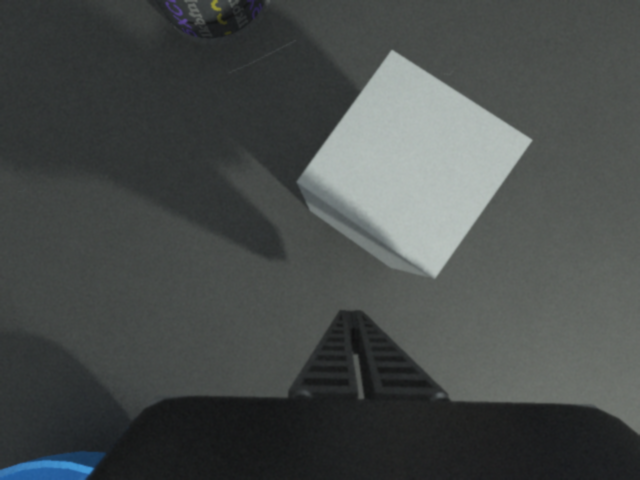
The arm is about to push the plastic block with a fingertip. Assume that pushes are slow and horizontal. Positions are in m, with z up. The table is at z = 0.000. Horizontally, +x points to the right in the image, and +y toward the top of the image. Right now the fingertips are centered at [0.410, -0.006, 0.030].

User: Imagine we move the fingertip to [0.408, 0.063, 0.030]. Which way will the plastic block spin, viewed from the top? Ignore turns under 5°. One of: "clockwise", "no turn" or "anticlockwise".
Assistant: clockwise
